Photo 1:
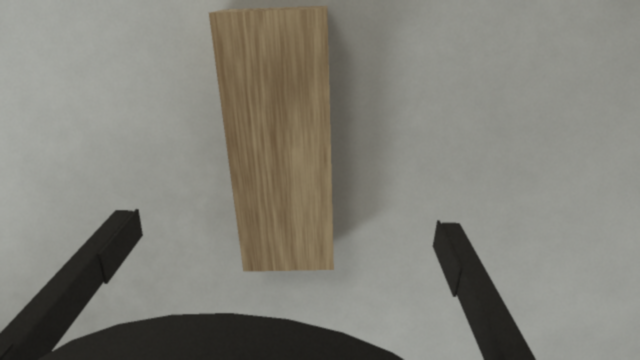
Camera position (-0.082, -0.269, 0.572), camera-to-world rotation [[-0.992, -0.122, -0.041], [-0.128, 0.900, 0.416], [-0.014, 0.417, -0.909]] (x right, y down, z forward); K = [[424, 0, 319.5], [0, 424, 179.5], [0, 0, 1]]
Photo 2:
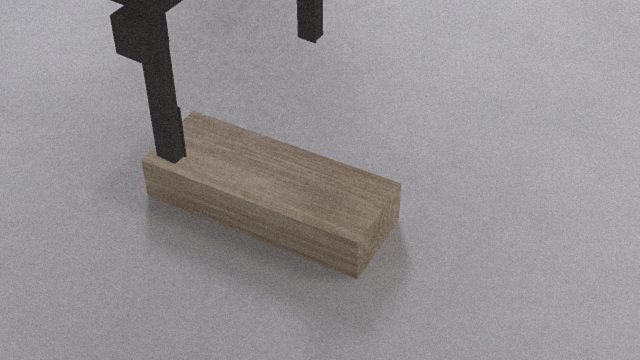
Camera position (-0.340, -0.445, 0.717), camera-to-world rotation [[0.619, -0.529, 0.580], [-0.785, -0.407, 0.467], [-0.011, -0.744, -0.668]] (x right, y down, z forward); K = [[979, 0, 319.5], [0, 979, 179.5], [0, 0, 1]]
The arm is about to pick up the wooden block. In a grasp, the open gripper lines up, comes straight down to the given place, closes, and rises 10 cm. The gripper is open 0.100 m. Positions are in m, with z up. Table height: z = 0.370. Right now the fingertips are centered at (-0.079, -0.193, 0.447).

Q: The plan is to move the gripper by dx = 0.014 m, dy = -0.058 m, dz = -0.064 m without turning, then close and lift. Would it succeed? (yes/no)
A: yes

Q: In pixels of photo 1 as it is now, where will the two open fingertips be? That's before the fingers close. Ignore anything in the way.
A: (161, 21) and (400, 30)

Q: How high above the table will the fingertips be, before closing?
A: 0.014 m

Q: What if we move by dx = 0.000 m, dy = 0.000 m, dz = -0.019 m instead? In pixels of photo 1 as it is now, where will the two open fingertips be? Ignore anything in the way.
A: (160, 197) and (423, 207)

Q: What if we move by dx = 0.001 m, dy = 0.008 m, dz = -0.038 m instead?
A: (175, 193) and (407, 202)

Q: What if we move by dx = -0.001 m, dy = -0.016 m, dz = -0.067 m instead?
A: (197, 119) and (411, 127)

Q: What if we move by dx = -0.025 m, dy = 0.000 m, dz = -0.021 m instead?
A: (227, 201) and (484, 211)

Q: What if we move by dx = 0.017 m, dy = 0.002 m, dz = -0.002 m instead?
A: (94, 216) and (384, 228)

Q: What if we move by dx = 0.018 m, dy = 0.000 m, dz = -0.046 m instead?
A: (140, 163) and (369, 172)

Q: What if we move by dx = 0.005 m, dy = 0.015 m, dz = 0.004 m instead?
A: (125, 262) and (413, 273)
